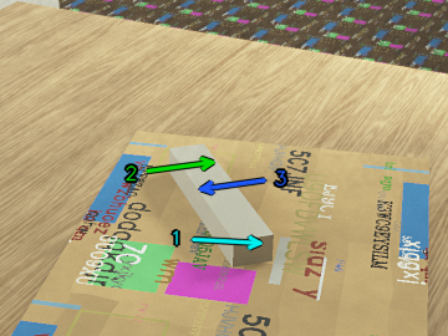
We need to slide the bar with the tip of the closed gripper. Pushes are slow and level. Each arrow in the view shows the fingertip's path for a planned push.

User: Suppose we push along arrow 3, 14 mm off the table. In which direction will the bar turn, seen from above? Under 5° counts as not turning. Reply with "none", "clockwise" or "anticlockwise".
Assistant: anticlockwise
